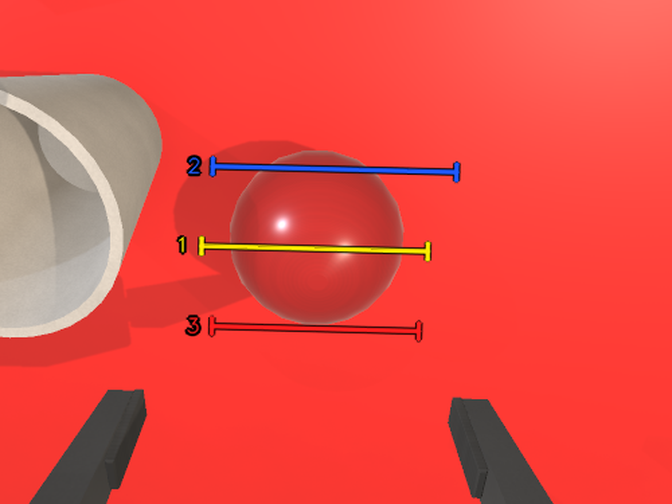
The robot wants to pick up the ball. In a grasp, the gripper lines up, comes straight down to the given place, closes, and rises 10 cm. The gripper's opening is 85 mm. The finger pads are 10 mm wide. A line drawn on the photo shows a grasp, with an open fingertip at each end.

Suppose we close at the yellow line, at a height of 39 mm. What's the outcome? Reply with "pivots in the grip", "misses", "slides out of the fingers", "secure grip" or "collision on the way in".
secure grip
